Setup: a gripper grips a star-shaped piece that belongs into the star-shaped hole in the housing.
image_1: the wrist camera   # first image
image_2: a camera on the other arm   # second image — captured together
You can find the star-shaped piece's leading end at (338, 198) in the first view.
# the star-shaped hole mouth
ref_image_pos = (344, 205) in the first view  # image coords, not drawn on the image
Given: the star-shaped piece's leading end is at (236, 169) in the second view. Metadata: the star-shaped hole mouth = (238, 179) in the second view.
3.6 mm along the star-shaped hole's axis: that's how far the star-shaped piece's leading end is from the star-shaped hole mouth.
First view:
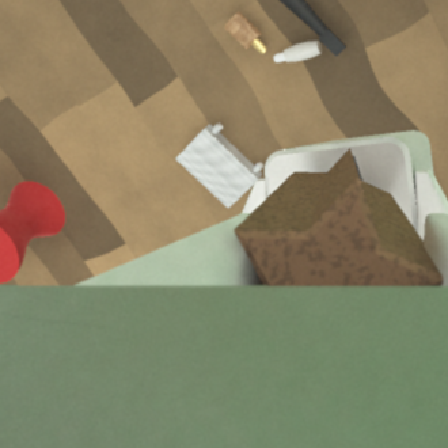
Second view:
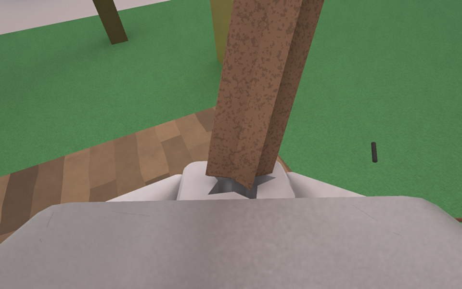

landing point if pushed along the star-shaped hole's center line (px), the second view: (236, 176)
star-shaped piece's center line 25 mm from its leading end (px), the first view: (338, 207)

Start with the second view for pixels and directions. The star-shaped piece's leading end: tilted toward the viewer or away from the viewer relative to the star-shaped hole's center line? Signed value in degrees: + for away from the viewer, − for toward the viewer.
0
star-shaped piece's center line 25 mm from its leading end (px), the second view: (247, 120)
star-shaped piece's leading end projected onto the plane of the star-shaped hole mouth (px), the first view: (340, 196)

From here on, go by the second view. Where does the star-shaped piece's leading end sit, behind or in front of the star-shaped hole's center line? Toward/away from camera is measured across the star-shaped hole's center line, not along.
behind

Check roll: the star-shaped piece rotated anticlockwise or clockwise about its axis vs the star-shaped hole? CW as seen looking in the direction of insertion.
clockwise

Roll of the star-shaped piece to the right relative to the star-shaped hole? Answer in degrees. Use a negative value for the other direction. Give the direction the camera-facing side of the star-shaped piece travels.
-2
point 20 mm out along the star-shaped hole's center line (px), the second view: (238, 141)
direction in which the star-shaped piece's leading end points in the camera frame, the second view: [-0.18, 0.90, 0.41]
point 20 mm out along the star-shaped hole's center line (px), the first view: (332, 214)

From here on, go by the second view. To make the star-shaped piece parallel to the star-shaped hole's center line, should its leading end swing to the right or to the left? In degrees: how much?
12° right

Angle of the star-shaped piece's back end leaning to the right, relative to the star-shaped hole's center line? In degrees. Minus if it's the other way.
12

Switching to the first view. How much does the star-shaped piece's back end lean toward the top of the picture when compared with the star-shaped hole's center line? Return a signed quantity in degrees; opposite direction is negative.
1
